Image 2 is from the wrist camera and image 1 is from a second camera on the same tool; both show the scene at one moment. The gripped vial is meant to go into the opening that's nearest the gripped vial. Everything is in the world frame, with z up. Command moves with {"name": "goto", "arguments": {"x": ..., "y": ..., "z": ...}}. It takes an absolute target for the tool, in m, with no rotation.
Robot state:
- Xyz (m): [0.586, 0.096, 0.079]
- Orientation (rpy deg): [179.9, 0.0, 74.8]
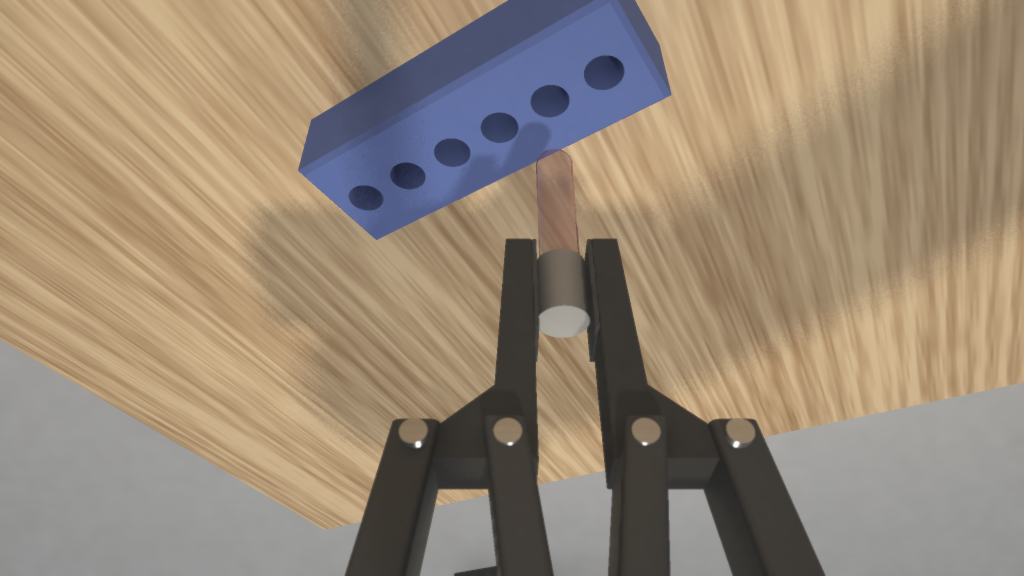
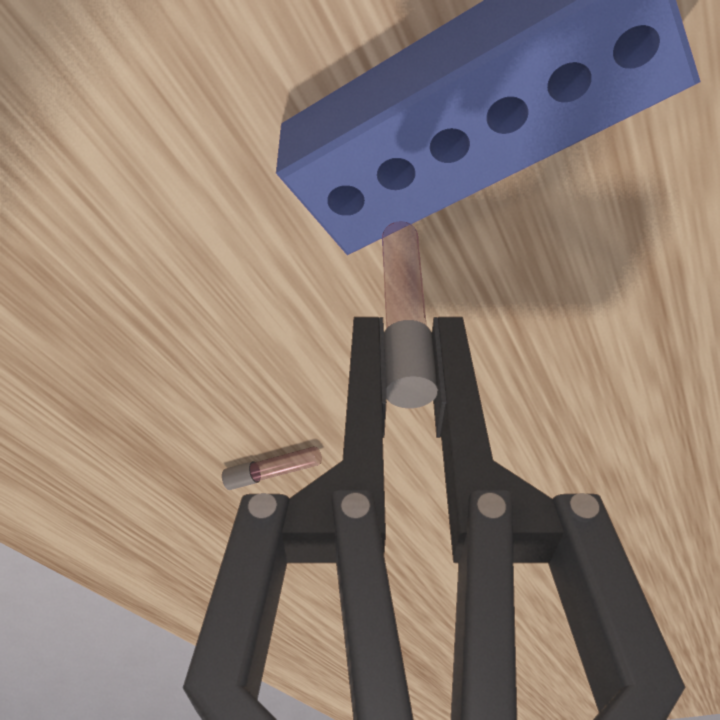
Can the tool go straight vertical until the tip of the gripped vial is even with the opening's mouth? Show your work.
Now at [0.586, 0.096, 0.079]
Move by [0.000, 0.000, -0.023]
x: 0.586 + 0.000 = 0.586
y: 0.096 + 0.000 = 0.096
z: 0.079 - 0.023 = 0.056
=> {"name": "goto", "arguments": {"x": 0.586, "y": 0.096, "z": 0.056}}
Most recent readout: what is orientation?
[179.9, 0.0, 74.8]
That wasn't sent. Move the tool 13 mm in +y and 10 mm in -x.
{"name": "goto", "arguments": {"x": 0.576, "y": 0.109, "z": 0.079}}
